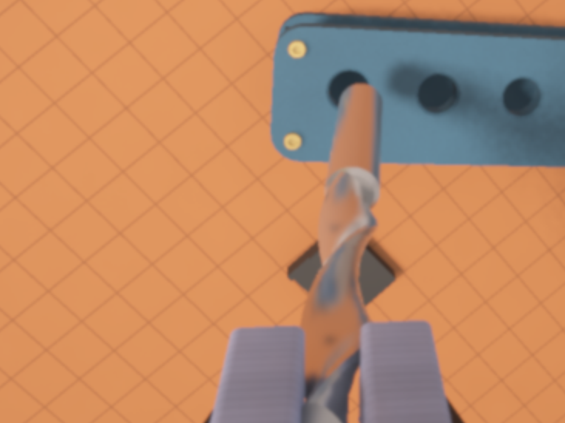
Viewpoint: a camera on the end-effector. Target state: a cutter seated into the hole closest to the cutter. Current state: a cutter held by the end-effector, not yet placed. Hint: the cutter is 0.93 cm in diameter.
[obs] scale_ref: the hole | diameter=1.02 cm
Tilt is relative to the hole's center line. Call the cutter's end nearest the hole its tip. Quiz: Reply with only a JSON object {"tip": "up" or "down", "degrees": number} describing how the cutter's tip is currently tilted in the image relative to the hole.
{"tip": "up", "degrees": 9}

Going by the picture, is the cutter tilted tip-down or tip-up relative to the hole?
tip-up

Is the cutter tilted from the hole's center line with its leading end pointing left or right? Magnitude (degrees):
7° right

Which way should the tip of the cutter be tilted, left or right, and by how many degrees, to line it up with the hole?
Left, 7 degrees

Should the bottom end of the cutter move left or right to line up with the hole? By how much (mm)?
1.4 mm left

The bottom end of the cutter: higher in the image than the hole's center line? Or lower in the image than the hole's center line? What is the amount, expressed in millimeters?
2.7 mm higher
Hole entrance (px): [349, 91]
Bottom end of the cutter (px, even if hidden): [361, 102]
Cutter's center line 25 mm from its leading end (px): [355, 157]
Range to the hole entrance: 17.2 cm
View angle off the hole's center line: 14°

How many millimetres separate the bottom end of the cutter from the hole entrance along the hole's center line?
Hard to tell when looking along the axis: roughly 6 to 24 mm. A side view would settle it.
